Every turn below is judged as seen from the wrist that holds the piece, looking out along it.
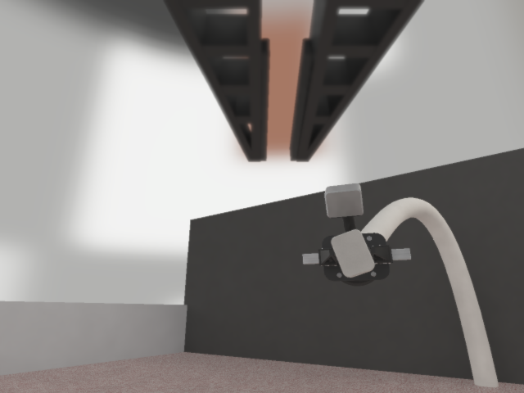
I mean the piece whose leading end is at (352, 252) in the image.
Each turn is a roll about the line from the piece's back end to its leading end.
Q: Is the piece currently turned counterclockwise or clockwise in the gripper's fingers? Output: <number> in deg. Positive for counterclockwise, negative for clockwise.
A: -17
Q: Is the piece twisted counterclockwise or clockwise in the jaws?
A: Clockwise
